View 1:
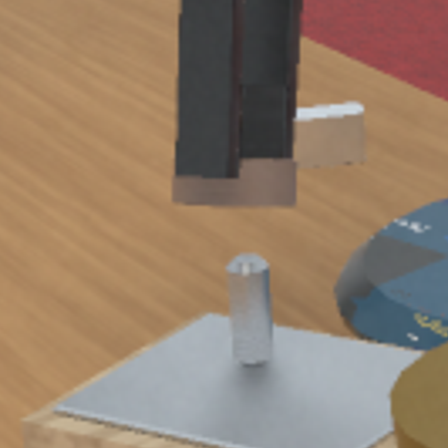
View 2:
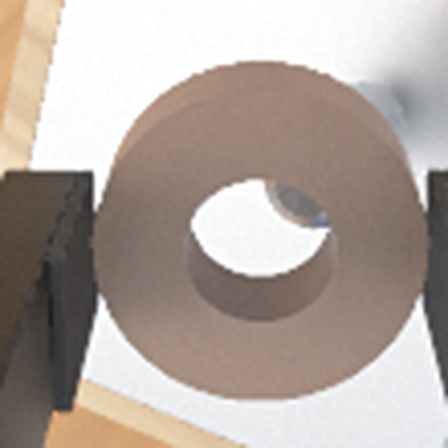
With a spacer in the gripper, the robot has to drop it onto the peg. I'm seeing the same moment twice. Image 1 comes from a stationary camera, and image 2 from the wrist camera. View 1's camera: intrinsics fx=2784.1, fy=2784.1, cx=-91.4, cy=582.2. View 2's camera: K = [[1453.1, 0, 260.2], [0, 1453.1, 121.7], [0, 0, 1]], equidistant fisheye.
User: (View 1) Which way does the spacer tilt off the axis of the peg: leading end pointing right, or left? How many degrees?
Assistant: 6.8 deg left

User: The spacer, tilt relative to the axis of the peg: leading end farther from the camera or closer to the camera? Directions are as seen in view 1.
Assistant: Closer

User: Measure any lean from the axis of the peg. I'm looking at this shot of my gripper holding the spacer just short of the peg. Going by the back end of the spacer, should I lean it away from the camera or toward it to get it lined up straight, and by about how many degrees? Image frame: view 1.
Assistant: Toward the camera, 17.2°

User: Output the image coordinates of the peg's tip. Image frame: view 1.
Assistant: (246, 258)

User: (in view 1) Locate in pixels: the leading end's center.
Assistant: (233, 204)

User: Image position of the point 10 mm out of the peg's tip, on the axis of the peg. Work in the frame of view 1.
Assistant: (243, 211)

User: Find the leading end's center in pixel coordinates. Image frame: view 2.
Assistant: (260, 210)

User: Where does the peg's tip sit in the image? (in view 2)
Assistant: (303, 189)

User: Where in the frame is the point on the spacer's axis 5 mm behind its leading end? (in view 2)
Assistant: (260, 233)

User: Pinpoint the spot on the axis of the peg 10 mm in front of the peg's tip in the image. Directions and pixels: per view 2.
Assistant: (267, 227)

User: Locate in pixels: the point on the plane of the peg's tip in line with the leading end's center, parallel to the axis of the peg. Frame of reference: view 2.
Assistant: (302, 167)

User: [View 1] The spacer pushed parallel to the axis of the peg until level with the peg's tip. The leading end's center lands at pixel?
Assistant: (237, 258)
